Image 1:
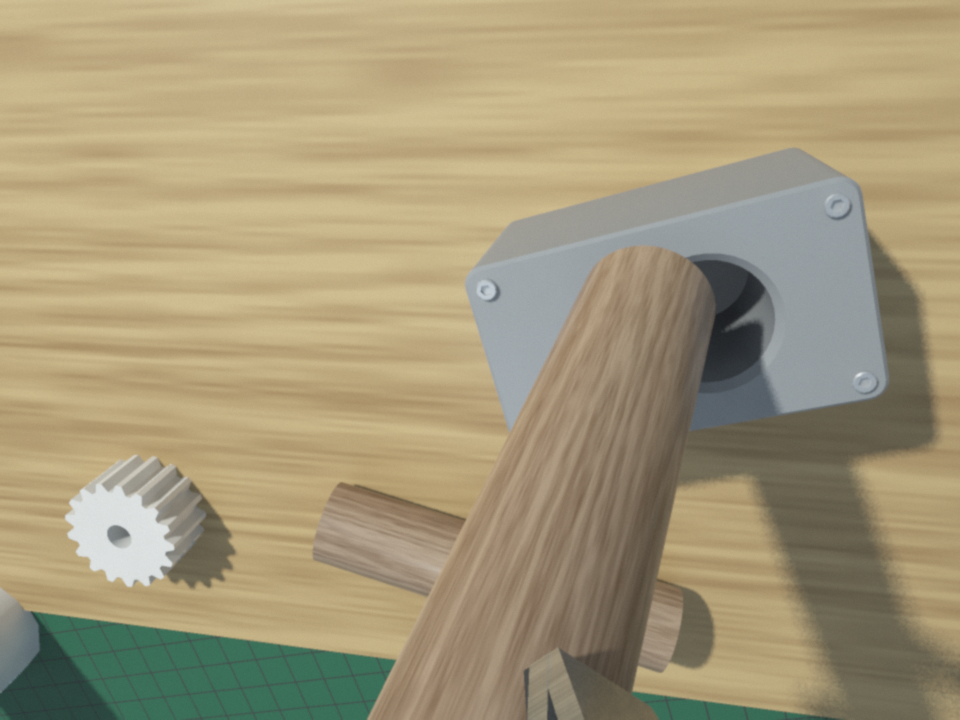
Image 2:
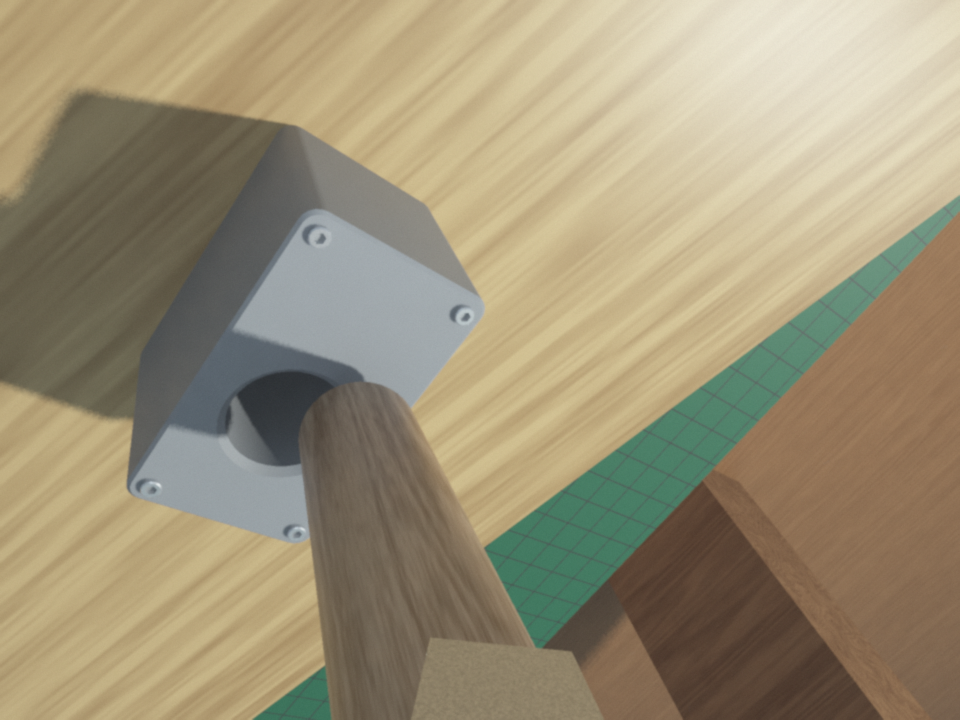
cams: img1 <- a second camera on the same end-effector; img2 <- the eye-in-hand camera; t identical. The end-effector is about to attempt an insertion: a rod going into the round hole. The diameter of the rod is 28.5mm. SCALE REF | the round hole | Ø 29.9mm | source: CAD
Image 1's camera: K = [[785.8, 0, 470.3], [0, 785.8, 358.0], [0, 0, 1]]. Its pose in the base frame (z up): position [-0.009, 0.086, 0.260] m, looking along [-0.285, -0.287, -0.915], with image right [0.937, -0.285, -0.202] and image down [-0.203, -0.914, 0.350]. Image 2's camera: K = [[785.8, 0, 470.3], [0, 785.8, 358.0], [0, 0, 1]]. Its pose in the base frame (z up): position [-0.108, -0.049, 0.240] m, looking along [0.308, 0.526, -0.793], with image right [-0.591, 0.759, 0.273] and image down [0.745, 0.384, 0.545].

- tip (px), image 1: x=646, y=305
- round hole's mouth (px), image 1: x=707, y=325
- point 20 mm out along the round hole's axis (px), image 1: x=714, y=355
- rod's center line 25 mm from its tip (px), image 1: x=623, y=370
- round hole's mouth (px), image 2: x=287, y=425
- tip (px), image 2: x=359, y=438
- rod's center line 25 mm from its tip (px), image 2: x=373, y=482
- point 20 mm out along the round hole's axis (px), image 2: x=295, y=479
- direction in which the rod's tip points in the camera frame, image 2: [-0.25, -0.28, 0.93]
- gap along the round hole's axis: 12 mm
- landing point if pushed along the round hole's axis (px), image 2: x=351, y=408
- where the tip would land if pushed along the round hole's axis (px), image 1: x=646, y=290
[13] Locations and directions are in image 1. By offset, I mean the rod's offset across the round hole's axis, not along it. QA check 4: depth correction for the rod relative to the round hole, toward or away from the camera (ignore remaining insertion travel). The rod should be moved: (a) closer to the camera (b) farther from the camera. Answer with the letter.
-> b
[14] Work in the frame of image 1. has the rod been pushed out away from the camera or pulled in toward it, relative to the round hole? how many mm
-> pulled in toward the camera, 10 mm
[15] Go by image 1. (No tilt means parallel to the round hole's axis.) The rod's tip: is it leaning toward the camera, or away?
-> toward
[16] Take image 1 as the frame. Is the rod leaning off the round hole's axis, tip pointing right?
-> yes
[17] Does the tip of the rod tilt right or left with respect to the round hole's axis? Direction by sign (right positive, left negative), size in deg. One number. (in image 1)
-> 11.9
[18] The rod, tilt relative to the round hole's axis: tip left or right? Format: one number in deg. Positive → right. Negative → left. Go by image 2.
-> 0.0
